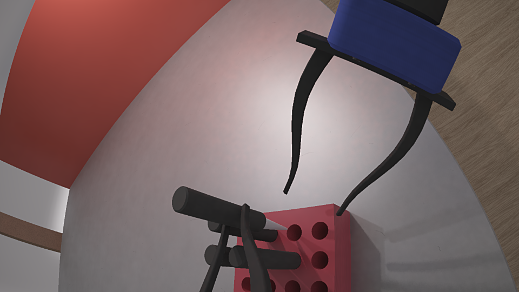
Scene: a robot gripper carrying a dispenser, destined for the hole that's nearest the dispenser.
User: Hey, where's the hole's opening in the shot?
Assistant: (294, 232)
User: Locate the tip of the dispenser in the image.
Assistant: (286, 229)
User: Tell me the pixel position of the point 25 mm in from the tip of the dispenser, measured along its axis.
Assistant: (270, 225)
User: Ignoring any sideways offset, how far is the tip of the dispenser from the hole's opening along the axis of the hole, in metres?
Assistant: 0.009 m
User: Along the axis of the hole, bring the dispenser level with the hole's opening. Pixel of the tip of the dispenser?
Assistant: (291, 230)
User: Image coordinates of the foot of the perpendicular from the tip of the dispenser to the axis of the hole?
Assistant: (288, 231)
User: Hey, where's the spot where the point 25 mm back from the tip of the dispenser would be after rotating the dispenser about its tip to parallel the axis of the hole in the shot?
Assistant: (270, 225)
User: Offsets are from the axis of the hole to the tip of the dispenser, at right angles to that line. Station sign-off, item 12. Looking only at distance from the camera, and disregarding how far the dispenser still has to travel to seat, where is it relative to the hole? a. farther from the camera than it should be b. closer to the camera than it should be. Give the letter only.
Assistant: a
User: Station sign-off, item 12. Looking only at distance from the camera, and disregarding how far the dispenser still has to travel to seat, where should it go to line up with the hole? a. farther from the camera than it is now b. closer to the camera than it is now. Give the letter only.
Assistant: b
